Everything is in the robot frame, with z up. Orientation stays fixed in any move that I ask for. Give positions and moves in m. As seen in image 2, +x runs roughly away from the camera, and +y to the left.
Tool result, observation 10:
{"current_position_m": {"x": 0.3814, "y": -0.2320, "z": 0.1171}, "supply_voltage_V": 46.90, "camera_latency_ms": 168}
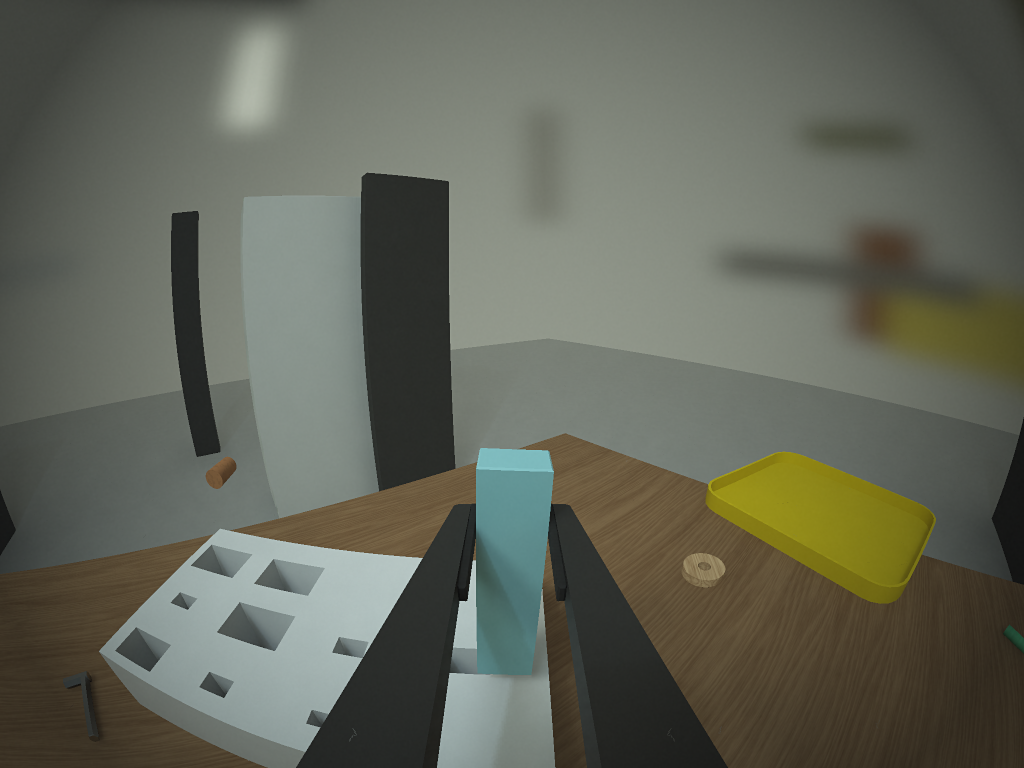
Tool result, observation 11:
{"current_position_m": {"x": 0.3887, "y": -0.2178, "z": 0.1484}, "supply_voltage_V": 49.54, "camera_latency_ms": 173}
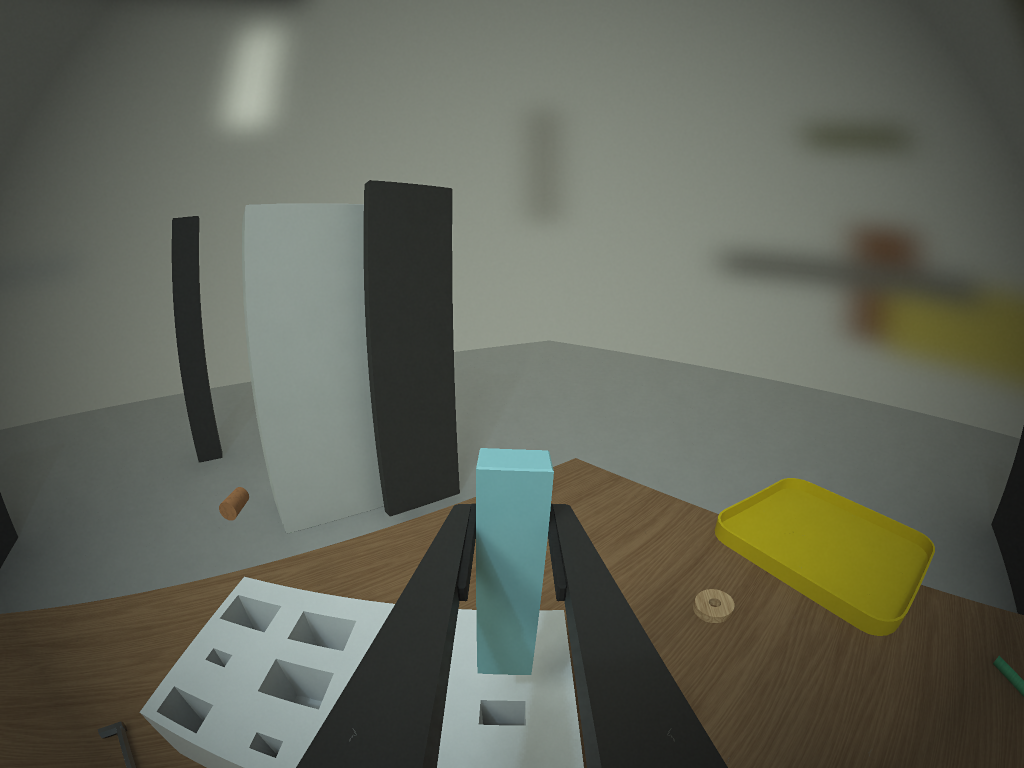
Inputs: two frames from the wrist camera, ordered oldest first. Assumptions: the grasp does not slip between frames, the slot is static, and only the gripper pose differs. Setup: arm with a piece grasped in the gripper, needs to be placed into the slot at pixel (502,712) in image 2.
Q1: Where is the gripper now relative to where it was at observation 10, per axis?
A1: {"x": 0.0073, "y": 0.0142, "z": 0.0313}

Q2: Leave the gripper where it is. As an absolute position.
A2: {"x": 0.3887, "y": -0.2178, "z": 0.1484}
